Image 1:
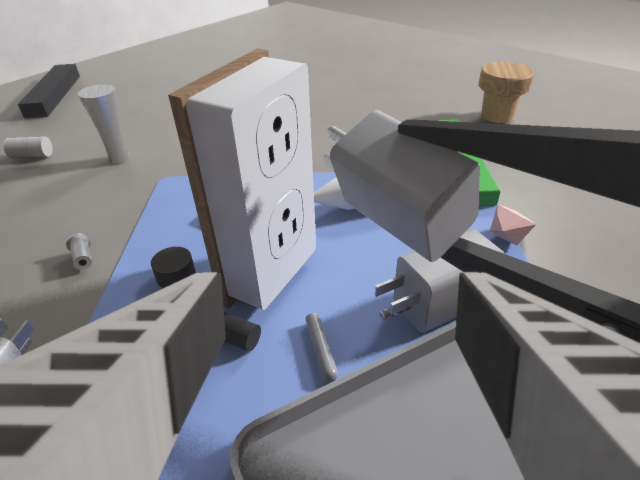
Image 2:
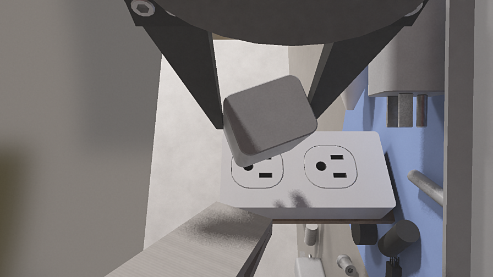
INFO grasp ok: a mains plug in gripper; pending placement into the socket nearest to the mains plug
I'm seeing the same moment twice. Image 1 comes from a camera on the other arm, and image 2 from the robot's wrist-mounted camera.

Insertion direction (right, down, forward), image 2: [0.00, 0.52, 0.85]
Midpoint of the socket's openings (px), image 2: (257, 166)
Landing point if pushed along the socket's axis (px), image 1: (283, 129)
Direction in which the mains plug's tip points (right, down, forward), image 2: [-0.07, 0.19, 0.98]
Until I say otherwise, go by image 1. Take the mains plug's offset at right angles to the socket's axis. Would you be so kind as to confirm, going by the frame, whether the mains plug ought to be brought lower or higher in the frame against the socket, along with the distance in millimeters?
Lower, 3.5 mm
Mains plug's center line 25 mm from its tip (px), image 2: (260, 132)
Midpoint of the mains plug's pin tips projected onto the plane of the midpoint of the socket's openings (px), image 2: (254, 160)
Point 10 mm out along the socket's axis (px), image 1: (299, 142)
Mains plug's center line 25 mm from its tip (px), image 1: (378, 168)
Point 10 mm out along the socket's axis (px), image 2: (257, 158)
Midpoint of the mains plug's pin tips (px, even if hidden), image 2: (255, 141)
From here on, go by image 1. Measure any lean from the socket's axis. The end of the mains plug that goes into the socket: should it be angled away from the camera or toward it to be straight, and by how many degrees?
Toward the camera, 15°
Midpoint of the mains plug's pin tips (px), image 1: (333, 141)
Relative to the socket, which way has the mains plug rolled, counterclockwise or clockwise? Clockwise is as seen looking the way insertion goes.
Counterclockwise
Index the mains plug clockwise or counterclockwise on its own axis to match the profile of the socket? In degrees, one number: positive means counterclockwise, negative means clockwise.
-22
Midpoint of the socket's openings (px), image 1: (278, 137)
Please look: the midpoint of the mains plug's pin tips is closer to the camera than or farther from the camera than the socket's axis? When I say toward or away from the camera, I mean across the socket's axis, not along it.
Farther
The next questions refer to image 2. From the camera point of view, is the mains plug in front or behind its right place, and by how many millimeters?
Behind, 3.9 mm
